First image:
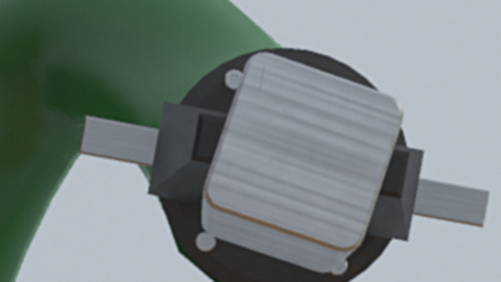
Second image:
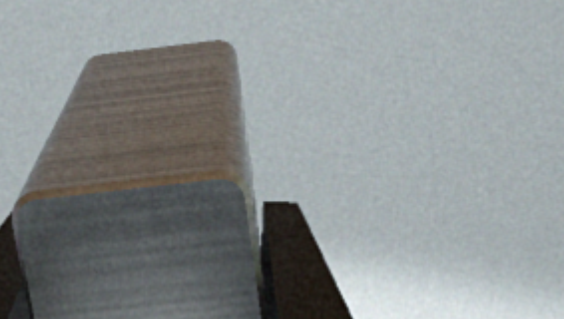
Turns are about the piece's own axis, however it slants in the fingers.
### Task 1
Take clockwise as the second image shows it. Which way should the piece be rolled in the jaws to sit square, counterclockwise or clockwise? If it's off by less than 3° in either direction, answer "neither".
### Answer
Clockwise

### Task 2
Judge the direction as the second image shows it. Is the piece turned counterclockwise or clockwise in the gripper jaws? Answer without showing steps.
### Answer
Counterclockwise

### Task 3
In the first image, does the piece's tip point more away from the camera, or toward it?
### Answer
Toward
